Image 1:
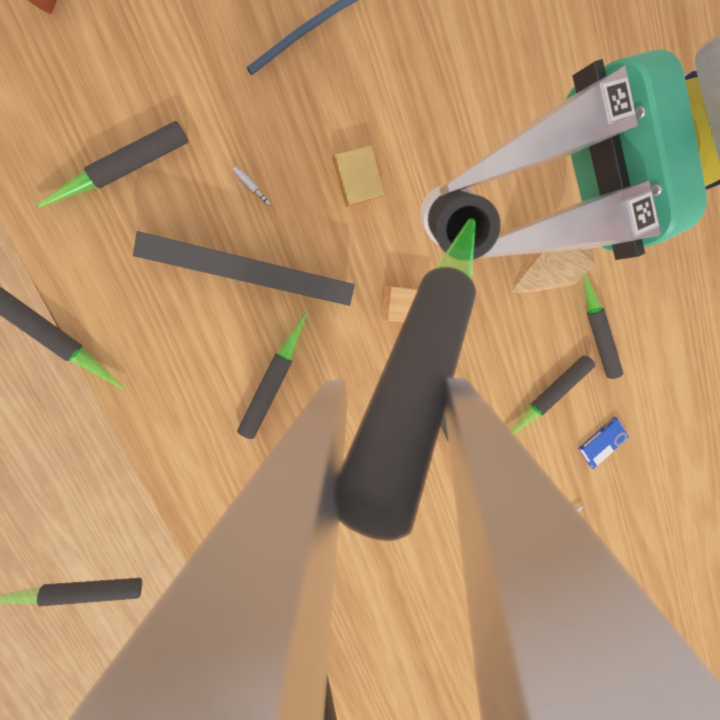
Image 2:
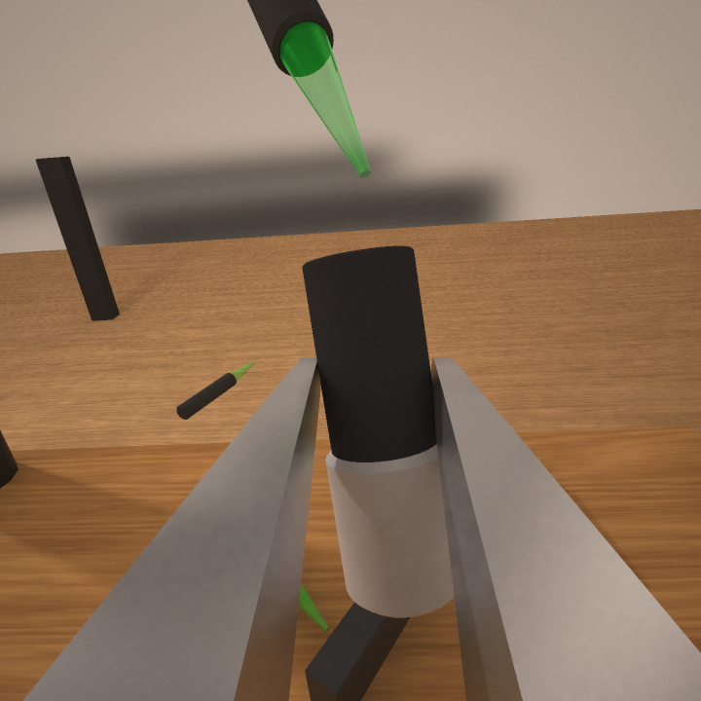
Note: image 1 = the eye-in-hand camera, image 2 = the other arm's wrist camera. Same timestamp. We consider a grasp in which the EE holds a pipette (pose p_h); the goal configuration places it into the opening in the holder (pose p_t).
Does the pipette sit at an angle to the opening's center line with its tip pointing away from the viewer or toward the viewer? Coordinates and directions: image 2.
Toward

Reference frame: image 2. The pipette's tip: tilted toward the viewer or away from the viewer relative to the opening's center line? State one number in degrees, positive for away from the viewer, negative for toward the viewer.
-23

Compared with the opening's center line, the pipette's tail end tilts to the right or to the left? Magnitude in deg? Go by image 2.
14° left

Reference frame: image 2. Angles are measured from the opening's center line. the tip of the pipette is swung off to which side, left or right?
right
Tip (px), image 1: (471, 222)
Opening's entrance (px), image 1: (468, 228)
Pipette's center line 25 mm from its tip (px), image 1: (457, 262)
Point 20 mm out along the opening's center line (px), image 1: (477, 235)
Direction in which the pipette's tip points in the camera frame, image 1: [0.33, -0.67, 0.67]
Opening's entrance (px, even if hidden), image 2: (357, 257)
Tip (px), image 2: (365, 174)
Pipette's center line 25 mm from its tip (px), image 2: (324, 89)
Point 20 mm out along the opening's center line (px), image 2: (342, 158)
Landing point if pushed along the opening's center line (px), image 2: (377, 254)
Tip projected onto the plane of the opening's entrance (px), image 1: (464, 217)

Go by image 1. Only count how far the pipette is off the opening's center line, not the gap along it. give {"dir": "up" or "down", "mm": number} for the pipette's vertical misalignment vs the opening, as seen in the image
{"dir": "up", "mm": 3.7}
